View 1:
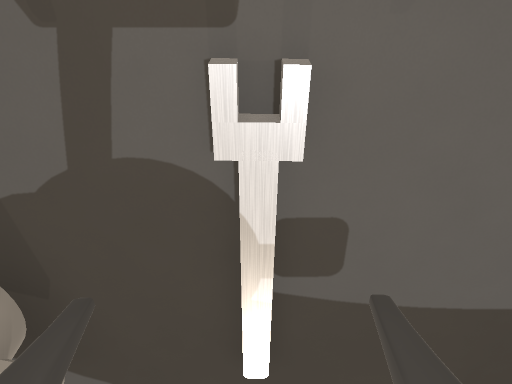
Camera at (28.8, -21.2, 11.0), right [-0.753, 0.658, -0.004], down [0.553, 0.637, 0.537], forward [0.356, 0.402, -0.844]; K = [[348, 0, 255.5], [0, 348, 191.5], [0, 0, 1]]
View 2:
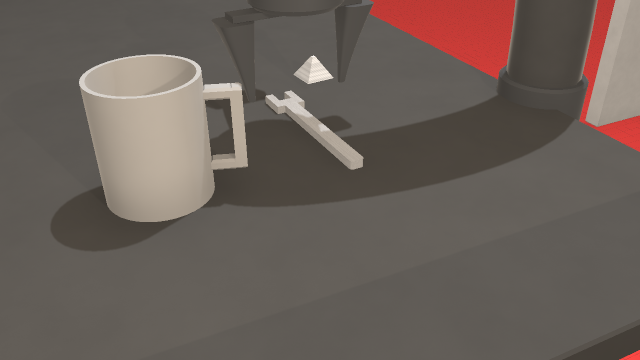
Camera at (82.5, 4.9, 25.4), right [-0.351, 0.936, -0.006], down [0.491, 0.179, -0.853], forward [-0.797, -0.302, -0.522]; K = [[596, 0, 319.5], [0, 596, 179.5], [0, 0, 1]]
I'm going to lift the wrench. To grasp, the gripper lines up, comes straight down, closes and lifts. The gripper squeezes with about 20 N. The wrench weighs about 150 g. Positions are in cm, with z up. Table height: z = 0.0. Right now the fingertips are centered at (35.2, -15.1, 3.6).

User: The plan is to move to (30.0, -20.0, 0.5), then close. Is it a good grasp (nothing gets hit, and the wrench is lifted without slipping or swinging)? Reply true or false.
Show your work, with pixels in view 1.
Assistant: Open fingertips: (99, 45) and (409, 38)
Their height above the table: 0.5 cm
Way in: clear.
Between the pads: nothing. They close 0.2 cm to the side of it.
Answer: false

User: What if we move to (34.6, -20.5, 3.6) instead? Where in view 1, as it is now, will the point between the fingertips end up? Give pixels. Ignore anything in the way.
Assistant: (98, 175)
